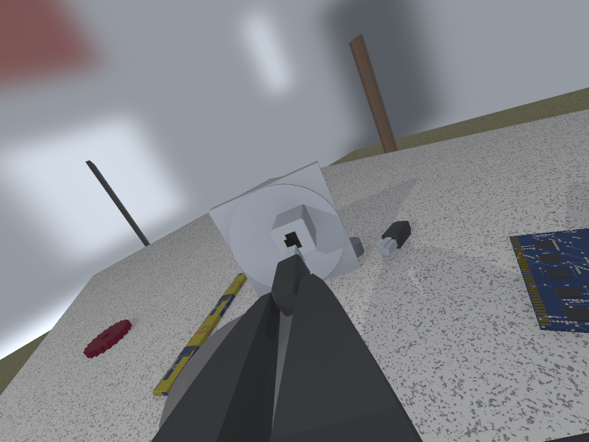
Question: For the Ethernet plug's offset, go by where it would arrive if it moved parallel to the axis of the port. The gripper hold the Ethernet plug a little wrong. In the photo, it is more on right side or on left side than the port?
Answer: Right side
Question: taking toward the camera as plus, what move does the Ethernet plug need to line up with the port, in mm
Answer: -2.6 mm
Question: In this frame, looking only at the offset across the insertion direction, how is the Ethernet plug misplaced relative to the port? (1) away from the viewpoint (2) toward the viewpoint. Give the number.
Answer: 2
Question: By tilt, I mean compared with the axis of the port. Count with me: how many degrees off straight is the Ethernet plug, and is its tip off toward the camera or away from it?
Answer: 2 degrees, toward the camera.
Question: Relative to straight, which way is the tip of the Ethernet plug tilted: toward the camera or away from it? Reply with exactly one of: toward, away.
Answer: toward
